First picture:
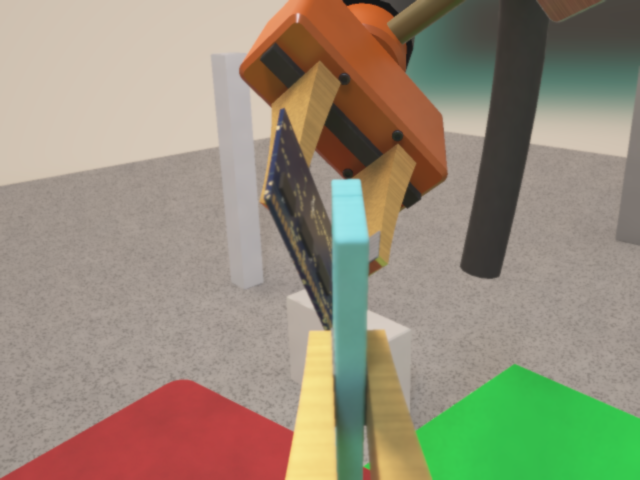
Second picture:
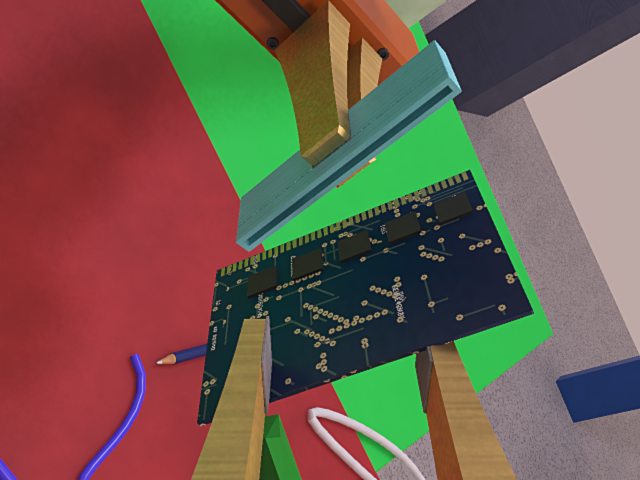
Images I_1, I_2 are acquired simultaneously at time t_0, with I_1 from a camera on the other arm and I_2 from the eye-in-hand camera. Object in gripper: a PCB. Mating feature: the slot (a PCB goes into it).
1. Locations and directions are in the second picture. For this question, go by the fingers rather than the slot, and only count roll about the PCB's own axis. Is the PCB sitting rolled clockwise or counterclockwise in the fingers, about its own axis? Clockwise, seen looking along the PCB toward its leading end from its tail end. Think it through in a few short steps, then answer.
Across its leading end, its midline runs from [223, 269] to [464, 173]
Square in the fingers, that would run from [204, 228] to [468, 219]
So it's rolled about 25° counterclockwise
So: counterclockwise
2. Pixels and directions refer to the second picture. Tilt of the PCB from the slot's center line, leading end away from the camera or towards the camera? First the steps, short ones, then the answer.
If it were straight, the PCB would be seen about 40° from end-on
It's seen about 38° from end-on
Its tail end leans 40 - 38 = 2° towards the camera, so its leading end points away from the camera
So: away
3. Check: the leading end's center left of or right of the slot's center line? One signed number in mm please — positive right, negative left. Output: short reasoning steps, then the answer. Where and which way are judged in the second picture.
Leading end at [338, 223], slot at [338, 173]
Gap along the axis ≈ 13.6 mm
Pushed straight in, it lands at [335, 195]
Its miss has a component of 4.4 px left
Scale that way ≈ 3.3 px/mm
Offset = 4.4 / 3.3 = 1.3 mm
So: -1.3
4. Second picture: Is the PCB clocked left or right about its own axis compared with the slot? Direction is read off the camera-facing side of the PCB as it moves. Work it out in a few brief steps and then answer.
Across its leading end, its midline runs from [223, 269] to [464, 173]
Matched to the slot, that would run from [247, 292] to [445, 142]
So it's rolled about 18° right
So: right
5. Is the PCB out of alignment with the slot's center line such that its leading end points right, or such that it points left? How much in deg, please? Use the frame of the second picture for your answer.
left, 1°
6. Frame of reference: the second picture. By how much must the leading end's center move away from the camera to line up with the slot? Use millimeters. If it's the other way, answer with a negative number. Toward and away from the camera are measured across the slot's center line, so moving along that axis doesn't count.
-8.1
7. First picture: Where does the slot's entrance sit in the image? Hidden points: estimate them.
[345, 336]
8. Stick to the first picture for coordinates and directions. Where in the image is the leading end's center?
[322, 320]
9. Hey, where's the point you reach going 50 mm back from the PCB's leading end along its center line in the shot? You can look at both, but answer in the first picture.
[324, 220]
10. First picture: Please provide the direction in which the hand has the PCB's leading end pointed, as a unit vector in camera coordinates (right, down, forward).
[0.00, 0.56, -0.83]
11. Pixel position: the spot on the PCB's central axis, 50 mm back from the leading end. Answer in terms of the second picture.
[353, 357]
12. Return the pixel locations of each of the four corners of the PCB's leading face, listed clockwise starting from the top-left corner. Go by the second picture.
[221, 267], [463, 171], [465, 175], [224, 271]
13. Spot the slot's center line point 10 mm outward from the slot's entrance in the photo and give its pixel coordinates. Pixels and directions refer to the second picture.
[340, 193]
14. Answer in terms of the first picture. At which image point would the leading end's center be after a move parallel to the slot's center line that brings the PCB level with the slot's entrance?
[323, 355]
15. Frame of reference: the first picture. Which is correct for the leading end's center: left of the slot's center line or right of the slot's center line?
left
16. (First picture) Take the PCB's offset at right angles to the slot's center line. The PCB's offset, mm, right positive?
-5.7 mm
